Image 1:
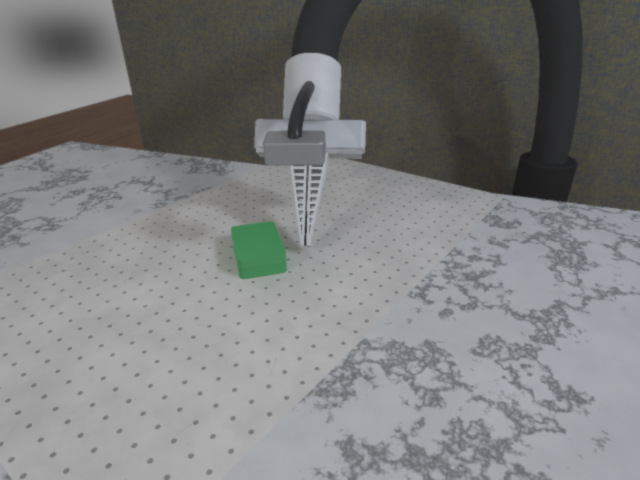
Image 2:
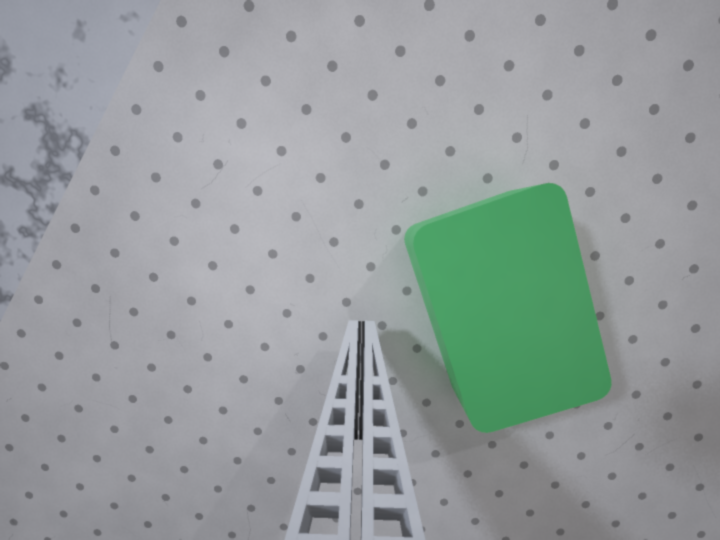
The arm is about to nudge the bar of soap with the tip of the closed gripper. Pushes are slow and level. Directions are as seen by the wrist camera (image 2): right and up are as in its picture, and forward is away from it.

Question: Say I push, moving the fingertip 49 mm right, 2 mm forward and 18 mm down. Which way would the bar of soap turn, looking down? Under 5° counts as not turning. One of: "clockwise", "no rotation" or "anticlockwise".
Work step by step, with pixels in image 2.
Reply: The push goes from [361, 327] to [479, 369].
In image 2, it goes mostly right.
The center of mass is at [500, 306].
The push's line passes below the center of mass.
Pushing right, below the center of mass, turns it counterclockwise.
Answer: anticlockwise

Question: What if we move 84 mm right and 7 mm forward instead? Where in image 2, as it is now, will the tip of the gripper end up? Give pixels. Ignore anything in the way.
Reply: [557, 324]

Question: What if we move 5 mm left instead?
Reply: [349, 327]
